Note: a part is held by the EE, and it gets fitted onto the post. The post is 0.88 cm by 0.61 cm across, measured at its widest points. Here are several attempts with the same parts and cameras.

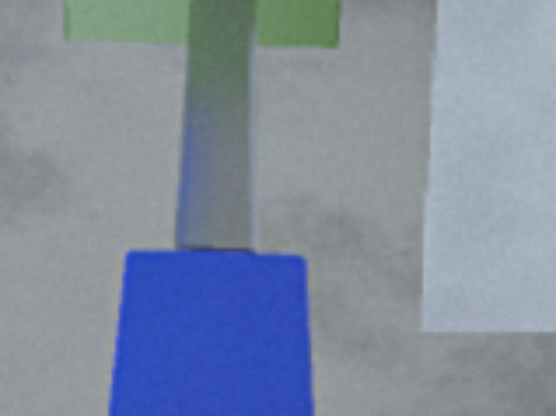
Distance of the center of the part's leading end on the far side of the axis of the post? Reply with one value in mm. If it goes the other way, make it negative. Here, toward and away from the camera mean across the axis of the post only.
0

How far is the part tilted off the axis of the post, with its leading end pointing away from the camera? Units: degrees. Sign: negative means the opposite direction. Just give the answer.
0
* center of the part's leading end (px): (214, 303)

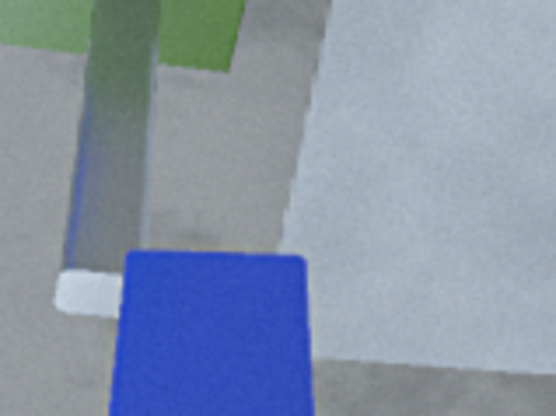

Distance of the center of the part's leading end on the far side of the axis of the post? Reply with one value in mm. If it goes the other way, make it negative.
-2

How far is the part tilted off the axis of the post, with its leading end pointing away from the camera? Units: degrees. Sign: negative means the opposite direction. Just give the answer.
0
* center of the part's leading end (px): (214, 303)
